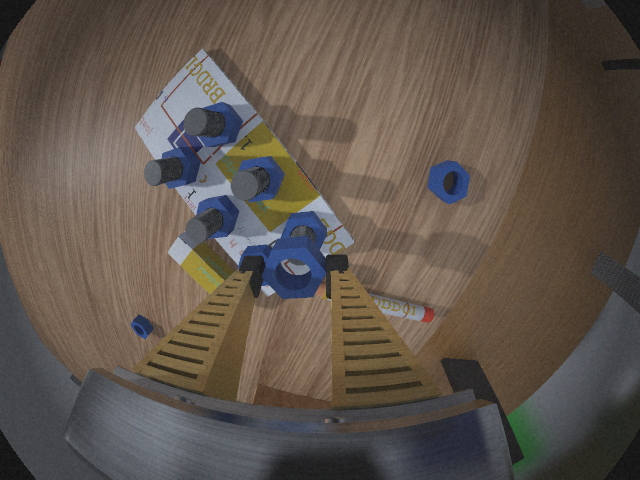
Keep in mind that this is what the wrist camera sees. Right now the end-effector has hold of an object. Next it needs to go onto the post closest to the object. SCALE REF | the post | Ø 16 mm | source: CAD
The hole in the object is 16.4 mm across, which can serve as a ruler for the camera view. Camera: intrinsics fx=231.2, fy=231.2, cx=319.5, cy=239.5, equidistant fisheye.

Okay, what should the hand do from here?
It's lined up and straight, so push it straight on.
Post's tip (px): (298, 253)
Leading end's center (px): (296, 260)
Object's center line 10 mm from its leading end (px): (294, 271)
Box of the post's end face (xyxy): [285, 240, 312, 265]
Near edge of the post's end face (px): (301, 241)
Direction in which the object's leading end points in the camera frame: [0.03, -0.38, 0.93]
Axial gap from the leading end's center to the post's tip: 9 mm
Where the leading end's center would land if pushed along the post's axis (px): (298, 253)
